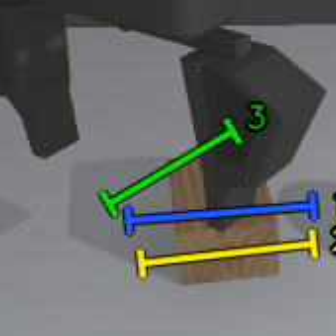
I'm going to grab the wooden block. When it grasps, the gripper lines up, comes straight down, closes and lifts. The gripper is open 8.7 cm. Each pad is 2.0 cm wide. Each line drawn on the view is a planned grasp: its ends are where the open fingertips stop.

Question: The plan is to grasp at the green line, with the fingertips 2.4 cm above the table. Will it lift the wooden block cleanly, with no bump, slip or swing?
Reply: No.
